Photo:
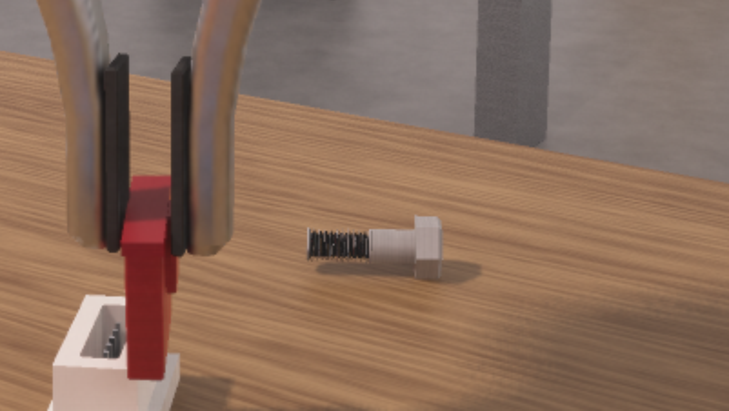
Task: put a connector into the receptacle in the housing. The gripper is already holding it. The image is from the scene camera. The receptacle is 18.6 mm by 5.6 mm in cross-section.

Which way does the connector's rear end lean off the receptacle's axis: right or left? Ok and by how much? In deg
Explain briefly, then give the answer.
Leading end at [150, 345]
20 mm back along its center line: [147, 215]
If it were straight, that would be at [149, 208]
The difference has a component of 1.9 px left
At about 7.41 px/mm, that's 1.9 / 7.41 = 0.3 mm
Its rear end leans asin(0.3 / 20) = 1° that way, so its leading end points right
=> Left, 1°
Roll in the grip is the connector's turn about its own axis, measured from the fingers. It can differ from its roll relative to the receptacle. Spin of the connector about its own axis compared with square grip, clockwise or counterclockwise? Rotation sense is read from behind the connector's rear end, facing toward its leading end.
Counterclockwise
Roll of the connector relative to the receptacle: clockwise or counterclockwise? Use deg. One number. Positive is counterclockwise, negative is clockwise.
5
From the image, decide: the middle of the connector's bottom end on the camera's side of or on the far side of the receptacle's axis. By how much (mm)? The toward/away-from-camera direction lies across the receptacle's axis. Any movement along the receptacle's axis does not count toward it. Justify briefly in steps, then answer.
Leading end at [150, 345], receptacle at [110, 330]
Gap along the axis ≈ 1.3 mm
Pushed straight in, it lands at [150, 354]
Its miss has a component of 24.1 px towards the camera
Scale that way ≈ 2.96 px/mm
Offset = 24.1 / 2.96 = 8.1 mm
=> Camera's side, 8.1 mm
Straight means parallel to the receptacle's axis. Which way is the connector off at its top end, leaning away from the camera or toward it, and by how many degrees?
Toward the camera, 7°
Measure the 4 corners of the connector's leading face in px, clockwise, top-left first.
[136, 312], [171, 312], [164, 382], [126, 381]
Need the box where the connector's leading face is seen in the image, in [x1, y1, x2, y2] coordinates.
[126, 312, 171, 382]
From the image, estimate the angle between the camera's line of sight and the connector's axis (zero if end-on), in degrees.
59°
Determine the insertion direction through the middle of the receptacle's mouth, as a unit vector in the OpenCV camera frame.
[0.00, 0.98, 0.21]
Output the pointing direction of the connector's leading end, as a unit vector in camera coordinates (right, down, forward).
[0.01, 0.94, 0.34]
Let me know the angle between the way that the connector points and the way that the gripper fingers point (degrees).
7°
